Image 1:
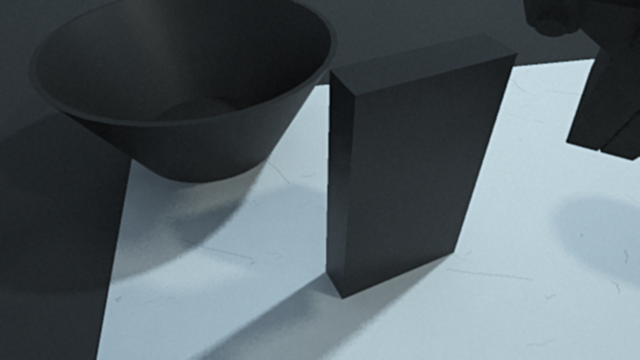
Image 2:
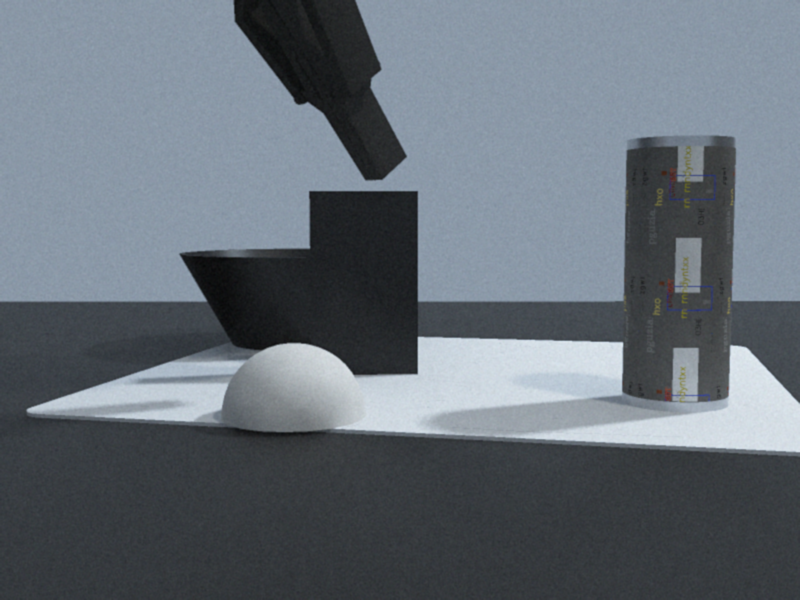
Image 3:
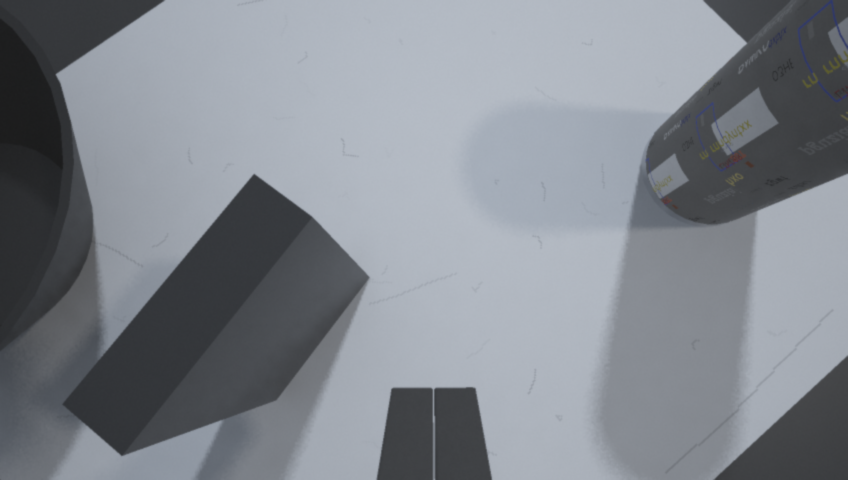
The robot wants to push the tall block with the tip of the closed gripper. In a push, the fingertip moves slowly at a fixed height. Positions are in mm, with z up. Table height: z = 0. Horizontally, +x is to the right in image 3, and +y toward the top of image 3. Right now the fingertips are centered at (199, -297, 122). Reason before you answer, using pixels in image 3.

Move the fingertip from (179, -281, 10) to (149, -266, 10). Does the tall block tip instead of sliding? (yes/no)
Center of mass: (268, 319)
Path: (383, 345) to (312, 309)
The push is 10 mm up, and the edge of the base is 10 mm past the center of mass.
Tipping takes table friction over about 1.0, and most tables have less.
Answer: no
